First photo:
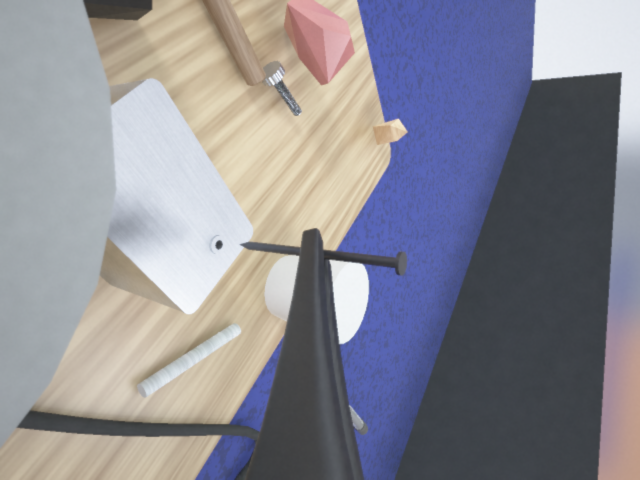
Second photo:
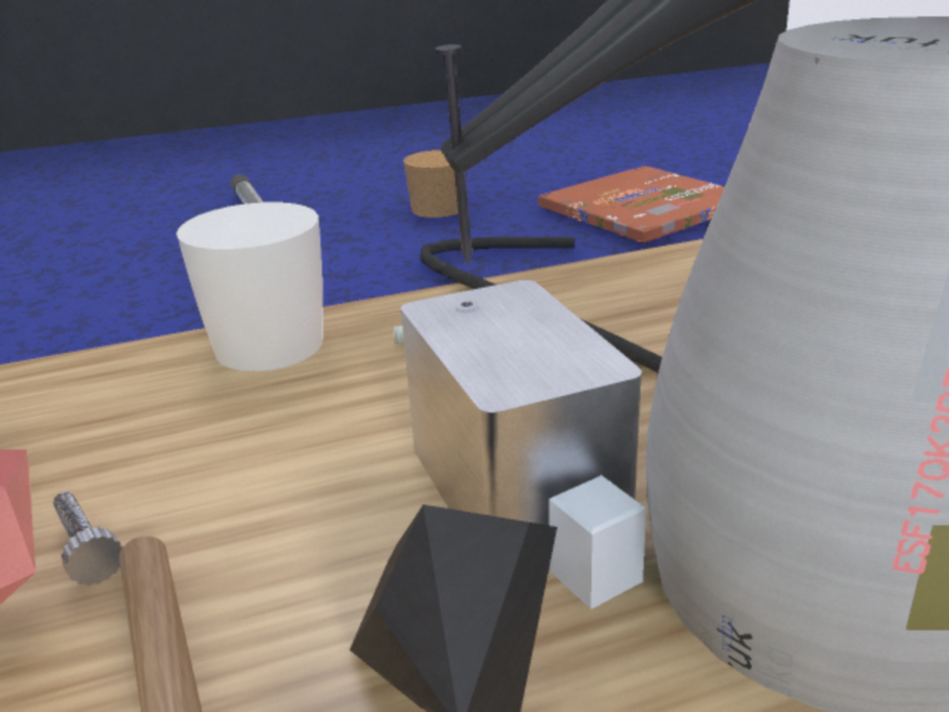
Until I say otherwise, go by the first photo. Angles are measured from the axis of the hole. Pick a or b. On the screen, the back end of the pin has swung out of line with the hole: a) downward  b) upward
b

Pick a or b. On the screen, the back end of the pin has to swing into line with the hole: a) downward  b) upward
a

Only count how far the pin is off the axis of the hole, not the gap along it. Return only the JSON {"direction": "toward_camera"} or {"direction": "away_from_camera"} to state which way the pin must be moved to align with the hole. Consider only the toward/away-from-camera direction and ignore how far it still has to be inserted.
{"direction": "away_from_camera"}

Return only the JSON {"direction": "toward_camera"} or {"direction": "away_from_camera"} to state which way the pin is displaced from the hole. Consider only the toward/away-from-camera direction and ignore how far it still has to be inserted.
{"direction": "toward_camera"}

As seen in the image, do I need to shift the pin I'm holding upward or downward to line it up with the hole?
downward
